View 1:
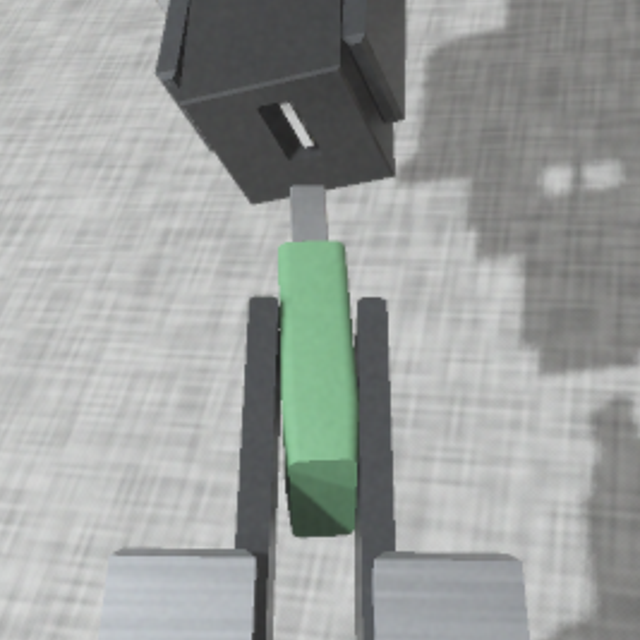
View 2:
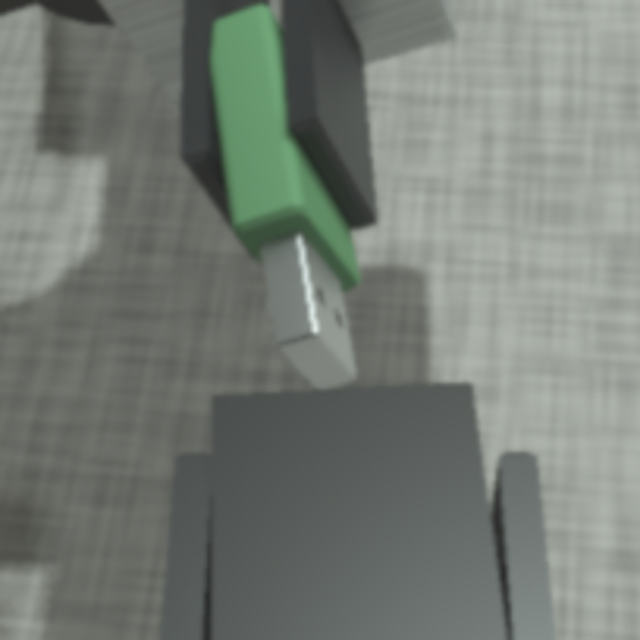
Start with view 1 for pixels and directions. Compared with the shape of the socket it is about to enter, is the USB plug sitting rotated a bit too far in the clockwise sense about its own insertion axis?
Yes
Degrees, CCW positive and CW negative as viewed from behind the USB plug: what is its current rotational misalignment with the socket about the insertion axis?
-20°
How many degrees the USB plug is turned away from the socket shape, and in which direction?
20° clockwise
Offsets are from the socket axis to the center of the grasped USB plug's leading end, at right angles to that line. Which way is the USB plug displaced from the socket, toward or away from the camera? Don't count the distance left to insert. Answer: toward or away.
away
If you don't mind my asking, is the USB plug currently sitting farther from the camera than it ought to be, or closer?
farther
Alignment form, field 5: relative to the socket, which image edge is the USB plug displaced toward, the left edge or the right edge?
Right edge
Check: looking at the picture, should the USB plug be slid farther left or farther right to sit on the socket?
Farther left
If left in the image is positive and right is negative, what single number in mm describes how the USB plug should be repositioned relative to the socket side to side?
+3 mm
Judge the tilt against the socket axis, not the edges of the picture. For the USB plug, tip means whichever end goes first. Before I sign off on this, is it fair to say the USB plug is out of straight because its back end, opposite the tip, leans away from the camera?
No
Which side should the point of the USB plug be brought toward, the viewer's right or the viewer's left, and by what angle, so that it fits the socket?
The viewer's right, 3°
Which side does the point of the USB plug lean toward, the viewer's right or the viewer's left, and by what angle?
The viewer's left, 3°
